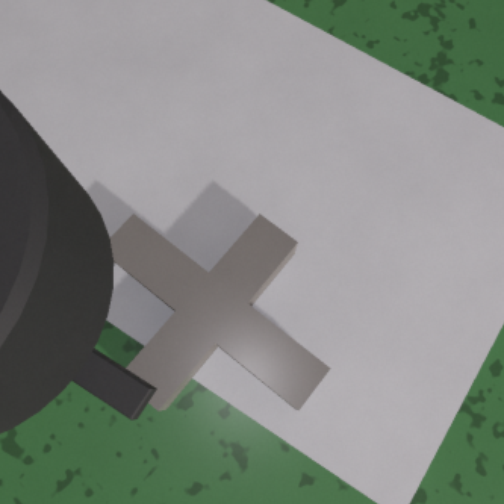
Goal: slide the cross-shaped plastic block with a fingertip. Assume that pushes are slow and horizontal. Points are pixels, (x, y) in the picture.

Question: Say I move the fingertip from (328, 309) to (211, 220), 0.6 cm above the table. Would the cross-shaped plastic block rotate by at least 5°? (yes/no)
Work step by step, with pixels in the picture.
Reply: In the picture, it goes mostly left.
The center of mass is at (213, 310).
The push's line passes above the center of mass.
Pushing left, above the center of mass, turns it counterclockwise.
Answer: yes
